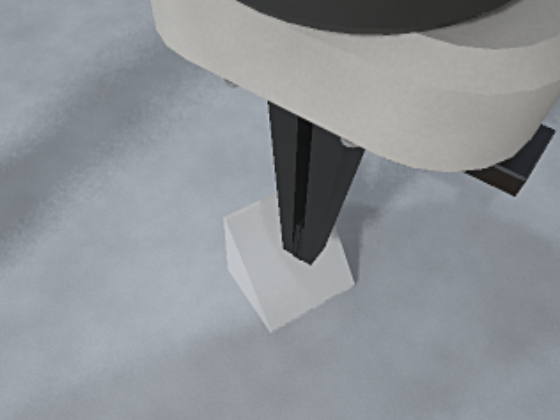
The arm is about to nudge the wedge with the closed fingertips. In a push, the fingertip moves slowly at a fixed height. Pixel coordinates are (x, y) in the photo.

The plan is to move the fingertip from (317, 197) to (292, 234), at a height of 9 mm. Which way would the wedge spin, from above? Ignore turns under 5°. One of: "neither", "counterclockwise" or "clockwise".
neither
